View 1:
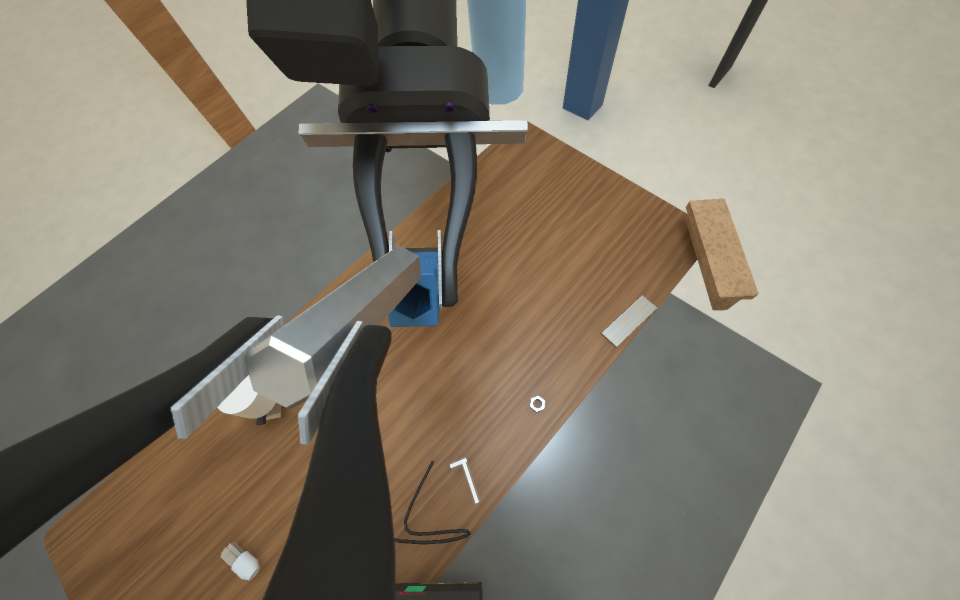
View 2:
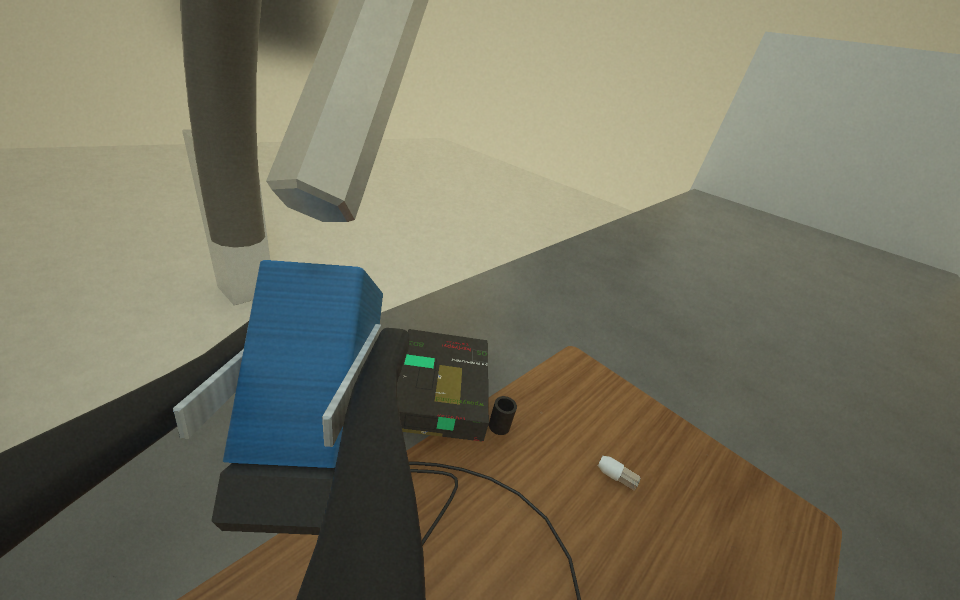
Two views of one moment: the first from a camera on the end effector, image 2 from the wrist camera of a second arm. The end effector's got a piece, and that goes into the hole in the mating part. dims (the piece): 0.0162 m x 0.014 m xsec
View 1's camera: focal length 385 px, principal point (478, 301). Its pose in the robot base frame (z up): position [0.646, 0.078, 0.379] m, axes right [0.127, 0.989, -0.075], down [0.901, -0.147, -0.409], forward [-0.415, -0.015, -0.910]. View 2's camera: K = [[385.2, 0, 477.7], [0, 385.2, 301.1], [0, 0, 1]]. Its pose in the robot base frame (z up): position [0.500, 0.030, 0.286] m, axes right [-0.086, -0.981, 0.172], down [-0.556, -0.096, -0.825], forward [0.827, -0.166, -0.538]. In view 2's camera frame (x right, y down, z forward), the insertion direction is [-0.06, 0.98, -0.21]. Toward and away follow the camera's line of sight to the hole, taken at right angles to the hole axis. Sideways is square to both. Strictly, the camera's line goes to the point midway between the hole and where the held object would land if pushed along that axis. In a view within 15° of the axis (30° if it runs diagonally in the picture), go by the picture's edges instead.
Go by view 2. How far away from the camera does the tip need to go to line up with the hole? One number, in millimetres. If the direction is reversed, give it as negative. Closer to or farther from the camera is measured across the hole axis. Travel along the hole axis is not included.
16.5

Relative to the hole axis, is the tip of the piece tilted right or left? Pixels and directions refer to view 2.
left

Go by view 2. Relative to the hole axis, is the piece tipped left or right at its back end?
right

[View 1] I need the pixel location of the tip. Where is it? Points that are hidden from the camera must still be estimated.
(402, 266)

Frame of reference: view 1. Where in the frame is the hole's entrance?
(411, 301)

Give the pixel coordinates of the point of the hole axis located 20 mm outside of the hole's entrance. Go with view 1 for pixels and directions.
(404, 321)

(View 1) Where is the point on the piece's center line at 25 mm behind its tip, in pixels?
(377, 288)

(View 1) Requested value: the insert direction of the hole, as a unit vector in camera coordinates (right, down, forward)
[-0.04, -0.36, 0.93]

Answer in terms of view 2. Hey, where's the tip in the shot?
(311, 206)

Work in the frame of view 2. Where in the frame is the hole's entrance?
(329, 278)

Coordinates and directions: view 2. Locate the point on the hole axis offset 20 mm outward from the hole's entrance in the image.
(341, 196)

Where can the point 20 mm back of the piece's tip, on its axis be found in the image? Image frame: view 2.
(344, 116)

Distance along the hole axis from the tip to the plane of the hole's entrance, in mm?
9.0 mm

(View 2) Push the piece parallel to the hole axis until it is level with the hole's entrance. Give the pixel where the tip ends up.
(303, 252)

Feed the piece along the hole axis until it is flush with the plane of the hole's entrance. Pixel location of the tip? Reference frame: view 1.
(406, 260)

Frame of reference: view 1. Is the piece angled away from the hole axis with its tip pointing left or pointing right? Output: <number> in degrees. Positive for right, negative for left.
9

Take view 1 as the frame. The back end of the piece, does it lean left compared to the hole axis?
yes
